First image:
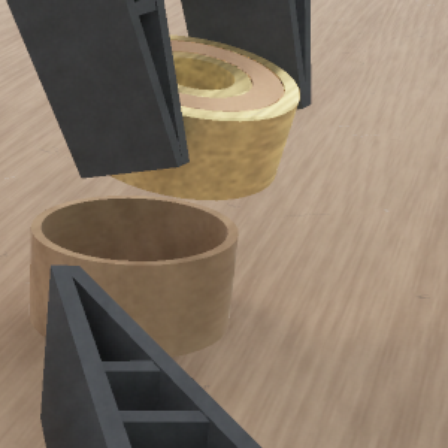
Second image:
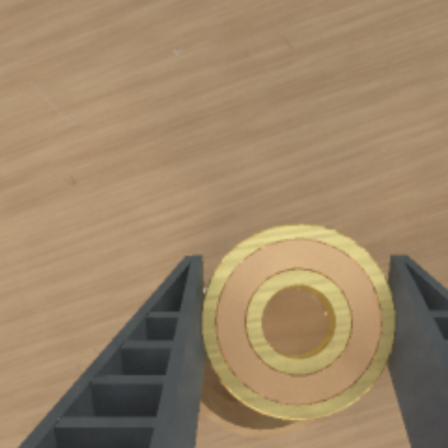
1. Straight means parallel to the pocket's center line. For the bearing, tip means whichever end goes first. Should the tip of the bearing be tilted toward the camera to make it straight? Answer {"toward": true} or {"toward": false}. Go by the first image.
{"toward": true}

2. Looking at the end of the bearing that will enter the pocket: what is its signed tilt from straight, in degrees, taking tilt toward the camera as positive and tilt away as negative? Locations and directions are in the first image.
-8°

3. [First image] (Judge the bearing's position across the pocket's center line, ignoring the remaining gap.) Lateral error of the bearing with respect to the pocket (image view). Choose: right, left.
Right

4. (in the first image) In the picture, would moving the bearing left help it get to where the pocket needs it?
Yes

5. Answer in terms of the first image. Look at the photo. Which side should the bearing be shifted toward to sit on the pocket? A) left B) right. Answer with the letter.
A

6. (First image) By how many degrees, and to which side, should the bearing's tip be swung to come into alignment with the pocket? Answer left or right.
9 degrees, right

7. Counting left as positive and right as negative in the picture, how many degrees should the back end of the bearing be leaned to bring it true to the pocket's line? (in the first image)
9°

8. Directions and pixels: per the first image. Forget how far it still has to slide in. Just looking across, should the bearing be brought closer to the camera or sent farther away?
farther away
